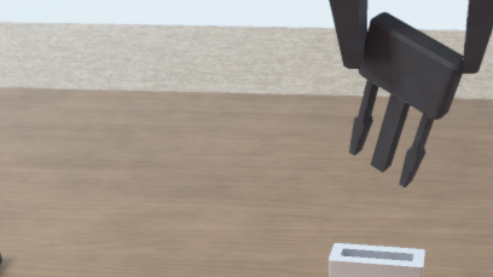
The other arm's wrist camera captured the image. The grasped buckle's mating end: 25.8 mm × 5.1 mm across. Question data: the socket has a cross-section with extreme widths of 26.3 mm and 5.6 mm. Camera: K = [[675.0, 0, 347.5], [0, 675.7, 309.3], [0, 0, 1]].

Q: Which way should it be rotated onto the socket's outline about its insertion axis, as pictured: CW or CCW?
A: CCW

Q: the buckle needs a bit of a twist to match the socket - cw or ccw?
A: ccw

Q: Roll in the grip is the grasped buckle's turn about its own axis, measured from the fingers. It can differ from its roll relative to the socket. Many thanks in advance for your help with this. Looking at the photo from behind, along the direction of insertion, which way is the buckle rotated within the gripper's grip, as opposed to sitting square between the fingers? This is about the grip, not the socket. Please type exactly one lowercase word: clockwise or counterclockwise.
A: clockwise

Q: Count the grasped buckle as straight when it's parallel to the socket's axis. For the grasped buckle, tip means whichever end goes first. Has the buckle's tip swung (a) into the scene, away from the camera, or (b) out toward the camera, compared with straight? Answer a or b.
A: a

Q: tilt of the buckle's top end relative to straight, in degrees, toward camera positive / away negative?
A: +19°

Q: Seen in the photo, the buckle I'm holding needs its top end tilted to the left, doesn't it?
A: Yes
